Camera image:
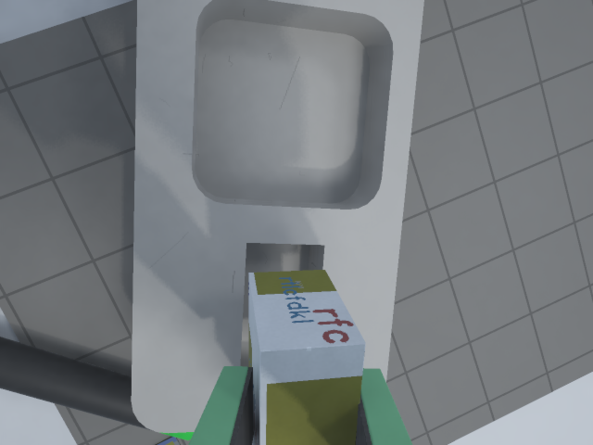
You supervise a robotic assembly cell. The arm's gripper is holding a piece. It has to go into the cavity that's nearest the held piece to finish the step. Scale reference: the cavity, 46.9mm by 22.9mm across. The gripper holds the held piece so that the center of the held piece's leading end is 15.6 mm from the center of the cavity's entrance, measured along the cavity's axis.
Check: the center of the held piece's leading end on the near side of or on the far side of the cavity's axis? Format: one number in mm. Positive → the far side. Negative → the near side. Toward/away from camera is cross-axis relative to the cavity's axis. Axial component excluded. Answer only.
0.0

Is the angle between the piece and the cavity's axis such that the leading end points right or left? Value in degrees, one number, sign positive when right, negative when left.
4.0

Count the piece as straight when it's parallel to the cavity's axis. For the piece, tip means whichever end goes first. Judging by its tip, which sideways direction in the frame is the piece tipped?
Right

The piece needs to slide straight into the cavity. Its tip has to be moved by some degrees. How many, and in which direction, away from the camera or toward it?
9.3 degrees, away from the camera.

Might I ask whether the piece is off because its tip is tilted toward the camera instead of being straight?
Yes

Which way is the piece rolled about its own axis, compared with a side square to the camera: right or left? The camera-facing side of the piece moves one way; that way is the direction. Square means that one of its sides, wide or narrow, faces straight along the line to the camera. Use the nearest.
Right

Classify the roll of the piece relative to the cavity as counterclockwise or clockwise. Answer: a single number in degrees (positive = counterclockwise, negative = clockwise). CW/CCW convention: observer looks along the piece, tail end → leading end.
3.6

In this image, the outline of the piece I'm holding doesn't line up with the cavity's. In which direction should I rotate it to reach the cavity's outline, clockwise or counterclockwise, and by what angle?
Clockwise, 3.6°.
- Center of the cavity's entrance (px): (281, 321)
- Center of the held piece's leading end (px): (285, 345)
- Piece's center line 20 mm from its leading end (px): (298, 400)
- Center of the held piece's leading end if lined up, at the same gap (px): (290, 343)
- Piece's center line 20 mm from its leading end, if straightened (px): (299, 385)
